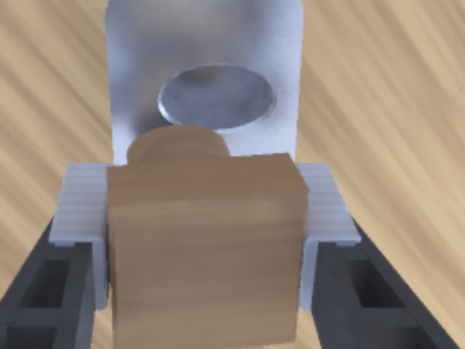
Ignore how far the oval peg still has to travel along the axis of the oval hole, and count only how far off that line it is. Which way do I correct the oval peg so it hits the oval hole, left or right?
right
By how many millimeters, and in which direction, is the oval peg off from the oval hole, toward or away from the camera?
11.9 mm away from the camera
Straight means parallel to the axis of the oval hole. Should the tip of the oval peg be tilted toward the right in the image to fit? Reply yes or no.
yes
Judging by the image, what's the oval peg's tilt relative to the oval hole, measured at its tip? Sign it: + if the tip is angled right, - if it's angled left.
-7.1°
